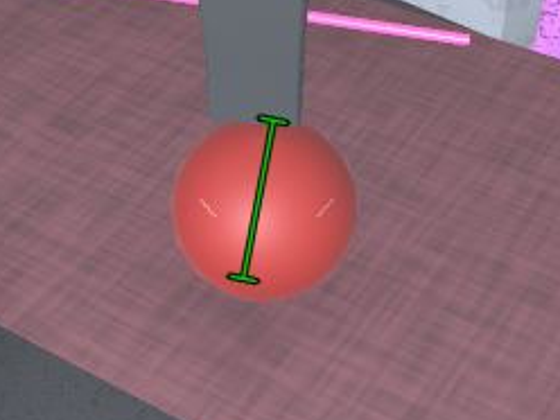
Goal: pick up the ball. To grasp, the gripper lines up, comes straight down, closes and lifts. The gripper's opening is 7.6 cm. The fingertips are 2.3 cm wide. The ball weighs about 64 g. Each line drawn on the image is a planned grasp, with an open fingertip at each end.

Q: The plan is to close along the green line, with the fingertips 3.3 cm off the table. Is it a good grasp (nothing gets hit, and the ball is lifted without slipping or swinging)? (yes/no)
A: yes
